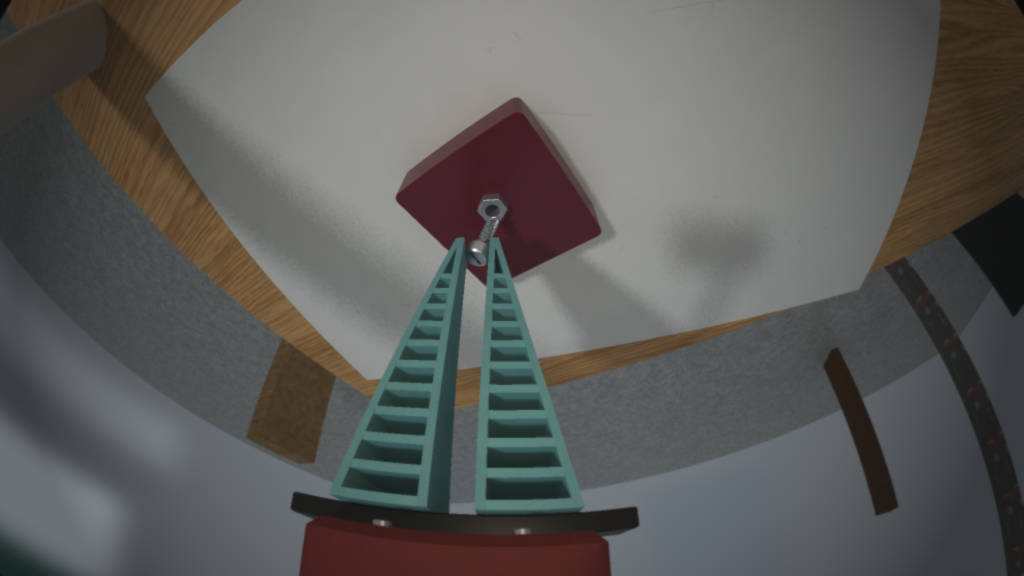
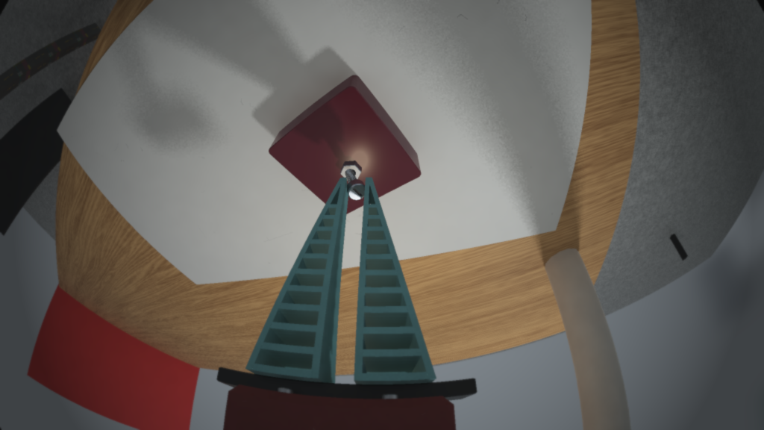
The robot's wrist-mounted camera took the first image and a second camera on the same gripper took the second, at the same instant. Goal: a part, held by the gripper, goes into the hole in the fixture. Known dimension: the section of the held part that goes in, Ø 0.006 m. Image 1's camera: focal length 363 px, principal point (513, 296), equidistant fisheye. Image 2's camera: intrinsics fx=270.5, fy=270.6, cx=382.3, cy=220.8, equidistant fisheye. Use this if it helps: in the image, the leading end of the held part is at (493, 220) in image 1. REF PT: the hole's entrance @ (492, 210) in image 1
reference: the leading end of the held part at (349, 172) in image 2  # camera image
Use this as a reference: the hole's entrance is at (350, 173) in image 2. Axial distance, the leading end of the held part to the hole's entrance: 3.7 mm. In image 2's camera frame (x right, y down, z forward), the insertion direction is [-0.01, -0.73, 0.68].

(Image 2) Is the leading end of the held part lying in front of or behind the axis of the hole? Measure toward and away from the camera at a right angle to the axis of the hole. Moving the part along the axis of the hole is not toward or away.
in front

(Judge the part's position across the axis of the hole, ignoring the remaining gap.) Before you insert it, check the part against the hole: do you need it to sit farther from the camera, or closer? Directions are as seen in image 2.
Farther
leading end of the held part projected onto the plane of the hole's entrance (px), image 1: (493, 216)

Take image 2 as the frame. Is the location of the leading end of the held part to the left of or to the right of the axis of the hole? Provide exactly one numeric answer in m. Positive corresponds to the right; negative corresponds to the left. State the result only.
-0.0012

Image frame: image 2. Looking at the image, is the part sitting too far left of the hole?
Yes
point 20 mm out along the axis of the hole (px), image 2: (348, 192)

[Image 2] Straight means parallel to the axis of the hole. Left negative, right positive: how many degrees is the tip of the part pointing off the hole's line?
-15°

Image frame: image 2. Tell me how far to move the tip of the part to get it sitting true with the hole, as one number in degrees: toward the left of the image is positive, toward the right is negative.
-15°
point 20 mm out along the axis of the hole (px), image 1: (490, 235)
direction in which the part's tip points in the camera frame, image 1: [0.28, -0.78, 0.55]

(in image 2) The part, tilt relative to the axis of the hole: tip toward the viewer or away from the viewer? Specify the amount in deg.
away, 11 degrees

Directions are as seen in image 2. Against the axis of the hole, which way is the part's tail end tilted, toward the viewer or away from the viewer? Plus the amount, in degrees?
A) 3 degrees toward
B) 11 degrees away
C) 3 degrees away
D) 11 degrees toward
D
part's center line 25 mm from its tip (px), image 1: (475, 257)
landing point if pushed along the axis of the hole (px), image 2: (349, 169)

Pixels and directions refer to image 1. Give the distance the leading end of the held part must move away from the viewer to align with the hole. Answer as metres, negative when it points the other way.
-0.0033

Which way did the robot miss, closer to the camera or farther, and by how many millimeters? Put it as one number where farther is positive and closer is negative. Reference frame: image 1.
+3.3 mm
